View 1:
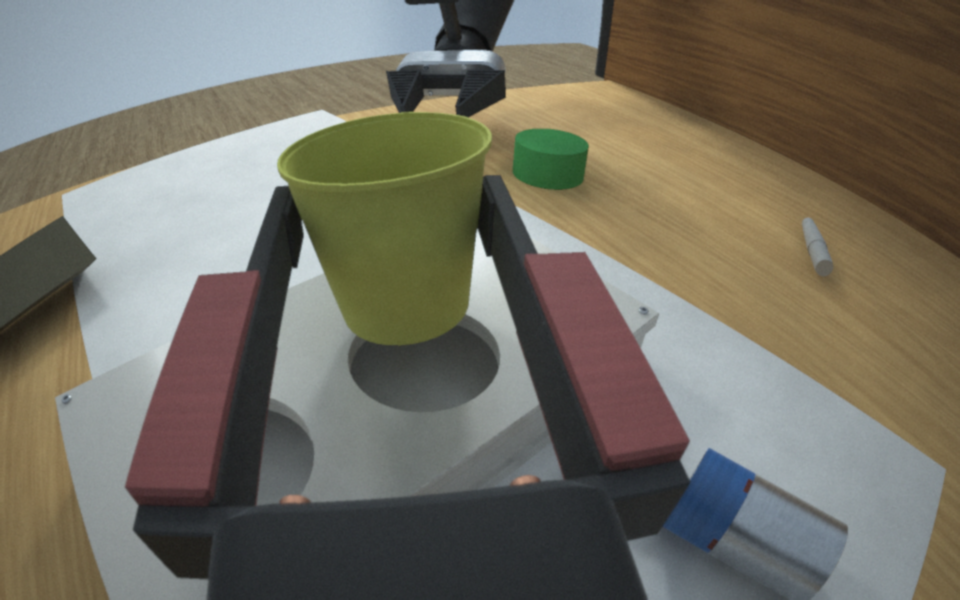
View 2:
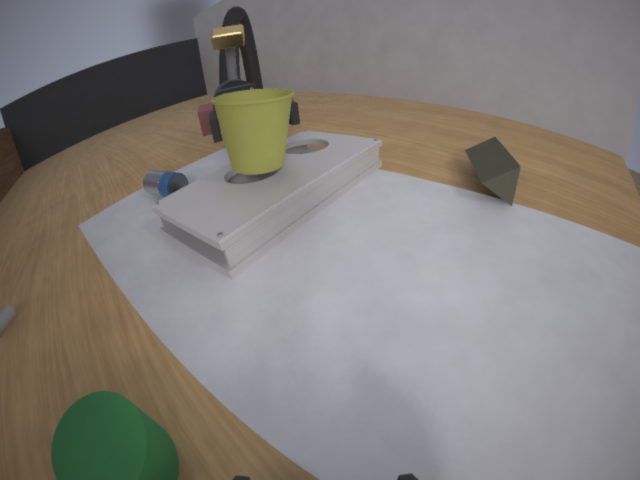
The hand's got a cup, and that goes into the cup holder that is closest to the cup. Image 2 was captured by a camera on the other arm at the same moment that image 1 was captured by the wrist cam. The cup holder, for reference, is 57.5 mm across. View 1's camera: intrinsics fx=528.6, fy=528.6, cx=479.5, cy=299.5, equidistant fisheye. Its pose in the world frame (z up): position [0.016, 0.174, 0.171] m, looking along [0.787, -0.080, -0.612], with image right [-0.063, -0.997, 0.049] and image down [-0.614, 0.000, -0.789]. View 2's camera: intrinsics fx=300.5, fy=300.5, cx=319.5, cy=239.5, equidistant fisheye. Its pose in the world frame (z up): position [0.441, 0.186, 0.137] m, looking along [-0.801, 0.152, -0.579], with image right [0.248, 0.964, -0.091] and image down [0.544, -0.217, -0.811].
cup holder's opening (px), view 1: (423, 353)
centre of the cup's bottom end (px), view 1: (405, 303)
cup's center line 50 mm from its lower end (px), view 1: (388, 182)
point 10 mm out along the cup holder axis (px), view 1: (423, 333)
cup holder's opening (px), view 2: (252, 171)
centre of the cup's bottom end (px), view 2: (257, 163)
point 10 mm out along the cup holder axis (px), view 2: (250, 161)
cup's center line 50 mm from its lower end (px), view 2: (253, 110)
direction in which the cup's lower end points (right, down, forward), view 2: [-0.01, 0.80, 0.59]
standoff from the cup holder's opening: 12 mm
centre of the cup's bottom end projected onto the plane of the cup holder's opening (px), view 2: (260, 175)
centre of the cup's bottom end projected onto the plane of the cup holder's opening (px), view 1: (406, 326)
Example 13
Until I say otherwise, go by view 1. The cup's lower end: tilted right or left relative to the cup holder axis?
right
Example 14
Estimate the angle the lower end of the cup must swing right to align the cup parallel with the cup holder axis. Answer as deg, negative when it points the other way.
-5
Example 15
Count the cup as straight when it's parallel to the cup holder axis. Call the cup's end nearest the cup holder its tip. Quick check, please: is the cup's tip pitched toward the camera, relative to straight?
Yes
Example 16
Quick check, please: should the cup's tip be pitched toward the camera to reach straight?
No
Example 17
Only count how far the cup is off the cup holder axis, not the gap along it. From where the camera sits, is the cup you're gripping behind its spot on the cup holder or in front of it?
Behind
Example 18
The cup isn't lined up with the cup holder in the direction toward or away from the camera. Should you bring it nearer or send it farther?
Nearer
